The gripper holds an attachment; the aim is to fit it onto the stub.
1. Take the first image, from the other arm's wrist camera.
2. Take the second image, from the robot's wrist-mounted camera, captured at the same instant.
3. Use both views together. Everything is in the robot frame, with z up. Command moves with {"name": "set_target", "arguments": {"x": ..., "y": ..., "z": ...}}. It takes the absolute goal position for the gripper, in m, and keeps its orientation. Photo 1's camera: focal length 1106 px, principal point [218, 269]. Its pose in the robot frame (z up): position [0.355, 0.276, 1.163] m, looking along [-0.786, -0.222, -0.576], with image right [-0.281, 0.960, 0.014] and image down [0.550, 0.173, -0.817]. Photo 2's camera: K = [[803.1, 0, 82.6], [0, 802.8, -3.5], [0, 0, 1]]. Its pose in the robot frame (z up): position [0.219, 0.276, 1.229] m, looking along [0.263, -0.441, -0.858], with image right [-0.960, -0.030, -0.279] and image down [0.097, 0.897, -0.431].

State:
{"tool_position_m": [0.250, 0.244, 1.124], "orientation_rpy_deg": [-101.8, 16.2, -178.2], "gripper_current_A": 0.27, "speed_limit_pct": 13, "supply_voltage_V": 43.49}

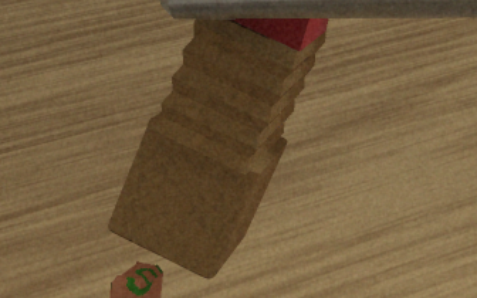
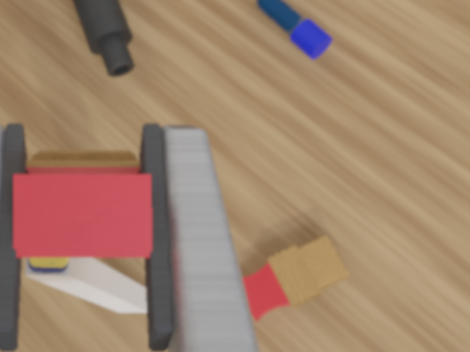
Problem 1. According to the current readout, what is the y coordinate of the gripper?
0.244 m
